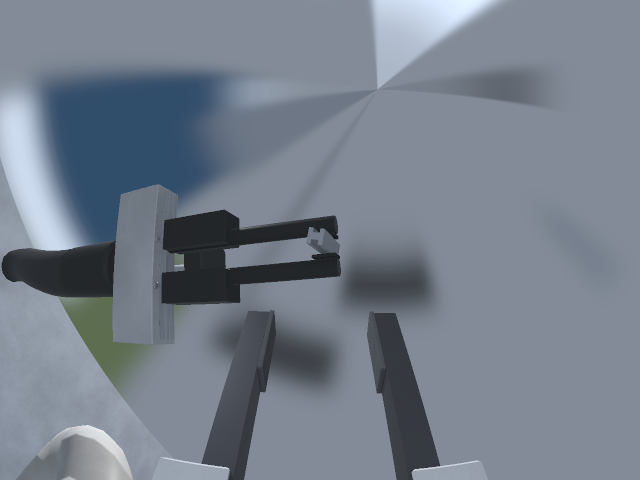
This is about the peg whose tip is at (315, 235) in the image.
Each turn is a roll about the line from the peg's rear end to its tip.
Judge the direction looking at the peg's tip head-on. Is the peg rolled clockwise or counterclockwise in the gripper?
clockwise

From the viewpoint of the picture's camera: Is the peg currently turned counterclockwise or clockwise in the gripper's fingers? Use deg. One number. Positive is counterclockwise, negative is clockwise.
-13.8

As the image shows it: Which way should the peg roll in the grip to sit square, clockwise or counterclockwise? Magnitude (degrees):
counterclockwise, 13.8°
